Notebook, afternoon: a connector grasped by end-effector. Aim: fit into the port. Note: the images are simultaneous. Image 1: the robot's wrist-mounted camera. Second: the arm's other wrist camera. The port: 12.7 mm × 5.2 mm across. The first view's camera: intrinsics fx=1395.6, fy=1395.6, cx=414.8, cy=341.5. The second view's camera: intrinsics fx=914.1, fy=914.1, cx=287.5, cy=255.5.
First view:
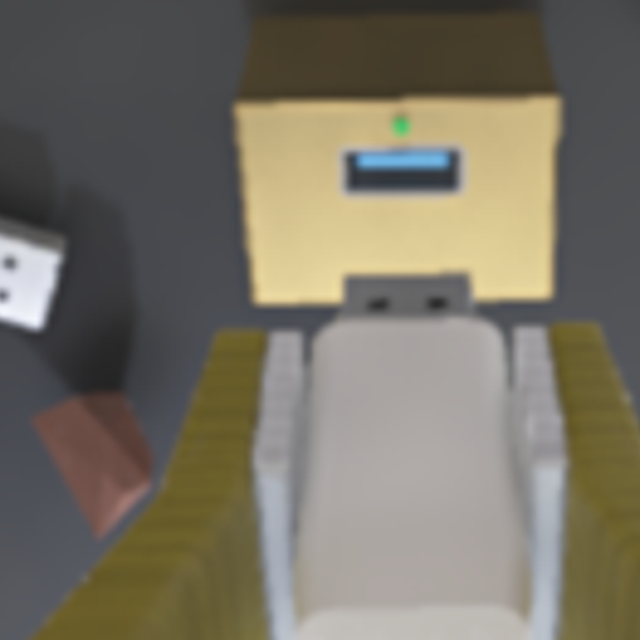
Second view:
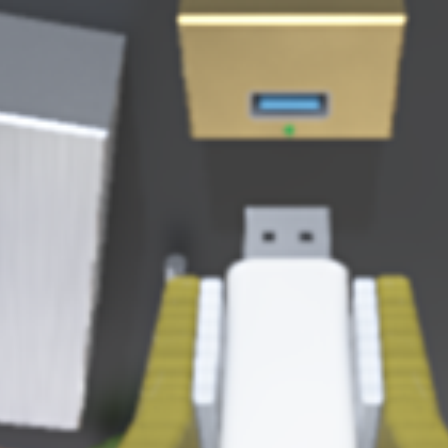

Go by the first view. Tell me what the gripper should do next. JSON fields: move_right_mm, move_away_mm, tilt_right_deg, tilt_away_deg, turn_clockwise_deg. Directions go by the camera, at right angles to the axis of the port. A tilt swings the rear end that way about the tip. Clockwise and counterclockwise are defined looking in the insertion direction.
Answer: {"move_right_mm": -0.3, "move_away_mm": -0.1, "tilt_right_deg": 0, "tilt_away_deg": 0, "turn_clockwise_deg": 0}

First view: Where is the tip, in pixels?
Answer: [407, 292]

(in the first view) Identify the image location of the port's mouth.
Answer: [402, 171]

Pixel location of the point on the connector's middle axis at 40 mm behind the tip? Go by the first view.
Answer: [412, 592]

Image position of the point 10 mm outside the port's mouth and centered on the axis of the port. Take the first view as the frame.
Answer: [403, 215]

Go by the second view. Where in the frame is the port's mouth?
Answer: [289, 105]

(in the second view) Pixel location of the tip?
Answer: [287, 217]

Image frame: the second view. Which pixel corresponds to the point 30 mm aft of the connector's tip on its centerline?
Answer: [288, 392]

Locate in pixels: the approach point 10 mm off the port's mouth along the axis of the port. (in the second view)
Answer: [289, 147]

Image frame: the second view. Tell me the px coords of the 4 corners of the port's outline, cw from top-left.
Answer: [250, 93], [328, 92], [327, 116], [251, 117]

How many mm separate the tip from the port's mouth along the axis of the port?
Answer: 25.0 mm

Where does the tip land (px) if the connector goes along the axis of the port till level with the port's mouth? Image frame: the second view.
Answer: [287, 104]

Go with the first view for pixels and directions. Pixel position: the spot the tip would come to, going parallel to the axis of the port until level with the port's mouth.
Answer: [405, 172]
